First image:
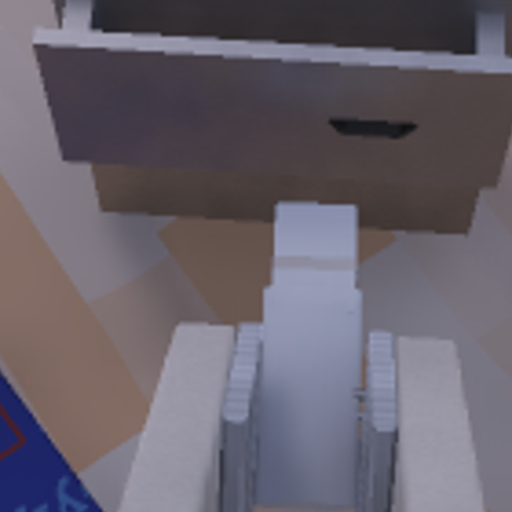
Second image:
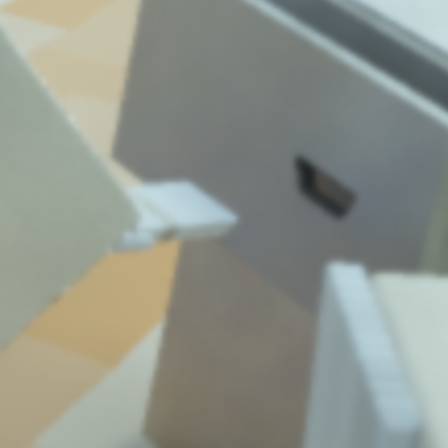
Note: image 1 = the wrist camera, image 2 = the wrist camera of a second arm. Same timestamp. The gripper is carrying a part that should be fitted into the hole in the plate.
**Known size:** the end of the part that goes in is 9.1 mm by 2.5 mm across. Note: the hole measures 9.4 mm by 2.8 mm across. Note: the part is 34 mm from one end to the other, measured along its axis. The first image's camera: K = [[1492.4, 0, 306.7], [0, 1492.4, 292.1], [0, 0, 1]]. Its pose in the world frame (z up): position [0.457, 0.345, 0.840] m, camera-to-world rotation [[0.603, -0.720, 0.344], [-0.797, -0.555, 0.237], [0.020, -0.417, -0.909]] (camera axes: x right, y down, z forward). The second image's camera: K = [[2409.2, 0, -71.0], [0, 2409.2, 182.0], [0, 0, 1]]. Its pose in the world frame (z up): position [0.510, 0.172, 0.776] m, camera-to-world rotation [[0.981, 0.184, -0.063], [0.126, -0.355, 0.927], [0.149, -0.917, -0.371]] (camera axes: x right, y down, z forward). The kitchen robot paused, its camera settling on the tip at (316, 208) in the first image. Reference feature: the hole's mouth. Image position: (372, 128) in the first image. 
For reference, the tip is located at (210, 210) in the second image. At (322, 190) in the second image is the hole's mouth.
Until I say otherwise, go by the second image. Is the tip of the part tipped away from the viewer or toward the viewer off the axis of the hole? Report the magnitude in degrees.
away, 0.6°

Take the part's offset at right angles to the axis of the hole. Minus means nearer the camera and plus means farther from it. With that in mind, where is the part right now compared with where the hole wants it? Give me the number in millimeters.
+7.0 mm

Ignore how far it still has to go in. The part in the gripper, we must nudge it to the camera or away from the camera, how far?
To the camera, 7.0 mm.
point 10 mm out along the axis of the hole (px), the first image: (368, 207)
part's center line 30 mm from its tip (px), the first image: (307, 465)
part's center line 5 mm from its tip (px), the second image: (166, 215)
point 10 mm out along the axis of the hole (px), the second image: (235, 194)
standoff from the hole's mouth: 8.3 mm
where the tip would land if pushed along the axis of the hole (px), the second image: (280, 206)
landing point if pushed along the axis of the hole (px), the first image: (320, 144)
